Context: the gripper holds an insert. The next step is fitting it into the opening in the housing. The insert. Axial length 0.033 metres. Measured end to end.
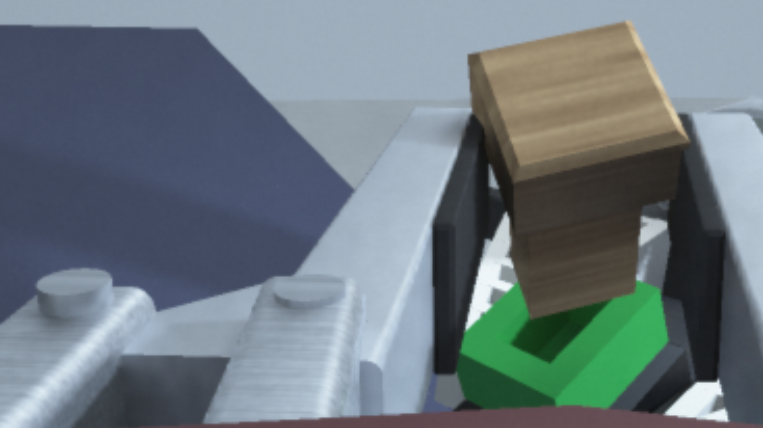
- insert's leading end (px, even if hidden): [572, 279]
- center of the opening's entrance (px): [554, 317]
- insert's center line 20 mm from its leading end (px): [573, 173]
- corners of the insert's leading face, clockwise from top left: [517, 266], [608, 244], [628, 293], [534, 316]
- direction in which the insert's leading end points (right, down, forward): [0.01, 0.67, 0.74]
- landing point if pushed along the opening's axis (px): [583, 331]
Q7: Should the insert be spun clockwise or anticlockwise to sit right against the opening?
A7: anticlockwise
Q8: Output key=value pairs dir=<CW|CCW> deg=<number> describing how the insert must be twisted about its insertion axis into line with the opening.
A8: dir=CCW deg=36
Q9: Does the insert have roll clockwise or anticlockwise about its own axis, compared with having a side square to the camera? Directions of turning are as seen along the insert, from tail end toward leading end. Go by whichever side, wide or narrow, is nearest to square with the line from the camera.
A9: anticlockwise
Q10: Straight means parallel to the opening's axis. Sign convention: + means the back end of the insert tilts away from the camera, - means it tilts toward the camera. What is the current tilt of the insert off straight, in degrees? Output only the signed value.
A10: -15
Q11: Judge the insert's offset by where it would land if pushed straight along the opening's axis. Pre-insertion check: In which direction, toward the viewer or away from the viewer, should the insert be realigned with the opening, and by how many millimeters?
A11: Away from the viewer, 3.6 mm
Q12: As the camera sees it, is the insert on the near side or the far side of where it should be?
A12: the near side
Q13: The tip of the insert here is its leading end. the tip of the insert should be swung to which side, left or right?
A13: right
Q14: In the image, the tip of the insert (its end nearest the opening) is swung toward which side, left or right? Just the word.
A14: left
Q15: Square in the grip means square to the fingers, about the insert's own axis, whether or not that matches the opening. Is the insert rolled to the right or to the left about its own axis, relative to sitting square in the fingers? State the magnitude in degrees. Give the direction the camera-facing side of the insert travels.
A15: 18° right
